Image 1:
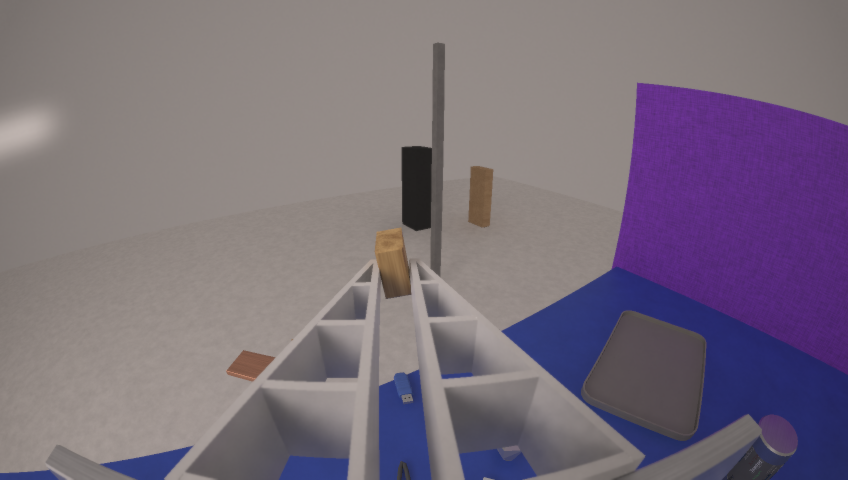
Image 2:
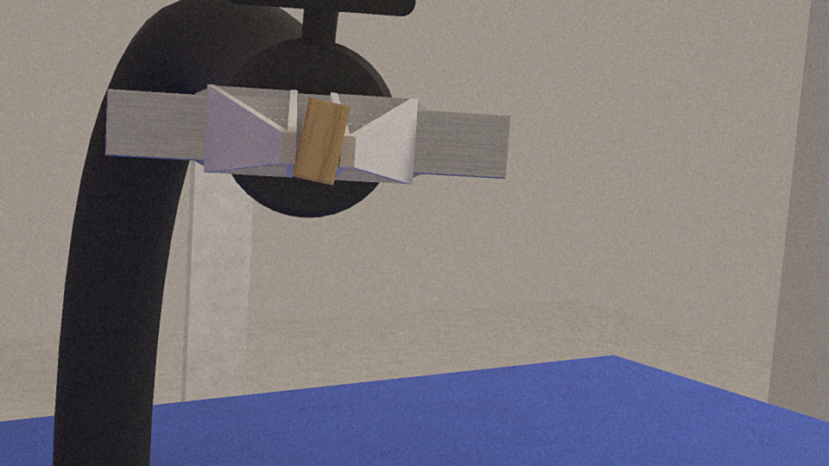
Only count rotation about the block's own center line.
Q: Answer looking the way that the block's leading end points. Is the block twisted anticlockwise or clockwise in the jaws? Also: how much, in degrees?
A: 9° anticlockwise
